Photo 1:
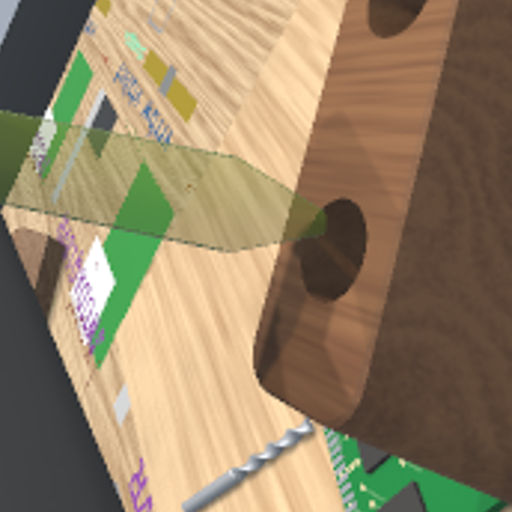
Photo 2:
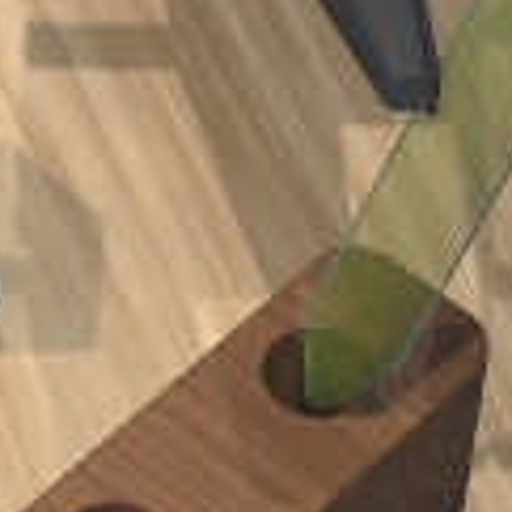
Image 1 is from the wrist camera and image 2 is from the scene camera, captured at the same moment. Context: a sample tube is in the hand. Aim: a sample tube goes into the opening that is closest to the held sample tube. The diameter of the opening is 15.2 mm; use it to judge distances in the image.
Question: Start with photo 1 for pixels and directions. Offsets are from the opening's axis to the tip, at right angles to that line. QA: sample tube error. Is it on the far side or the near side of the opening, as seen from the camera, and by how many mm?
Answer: Far side, 3.5 mm
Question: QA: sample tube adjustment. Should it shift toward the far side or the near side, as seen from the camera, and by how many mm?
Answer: Near side, 3.5 mm
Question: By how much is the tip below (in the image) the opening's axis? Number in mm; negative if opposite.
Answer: -3.1
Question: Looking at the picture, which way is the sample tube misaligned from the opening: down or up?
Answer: Up
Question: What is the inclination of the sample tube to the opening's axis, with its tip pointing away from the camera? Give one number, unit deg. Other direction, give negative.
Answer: -10
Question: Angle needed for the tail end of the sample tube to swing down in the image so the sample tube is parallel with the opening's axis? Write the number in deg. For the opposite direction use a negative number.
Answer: -11
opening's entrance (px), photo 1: (332, 249)
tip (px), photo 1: (322, 222)
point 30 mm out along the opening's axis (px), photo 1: (136, 169)
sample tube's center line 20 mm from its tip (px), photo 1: (181, 193)
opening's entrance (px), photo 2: (318, 372)
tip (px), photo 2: (320, 397)
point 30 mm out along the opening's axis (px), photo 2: (336, 221)
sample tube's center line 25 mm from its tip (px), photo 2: (387, 277)
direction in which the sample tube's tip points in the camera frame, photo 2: [-0.28, 0.69, 0.67]
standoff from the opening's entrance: 0.6 mm
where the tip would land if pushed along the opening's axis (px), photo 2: (320, 400)
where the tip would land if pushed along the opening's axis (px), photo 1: (326, 224)
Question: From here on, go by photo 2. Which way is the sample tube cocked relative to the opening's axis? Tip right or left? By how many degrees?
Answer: 15° left
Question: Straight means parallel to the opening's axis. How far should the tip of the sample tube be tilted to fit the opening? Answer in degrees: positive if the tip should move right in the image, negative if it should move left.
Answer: +15°
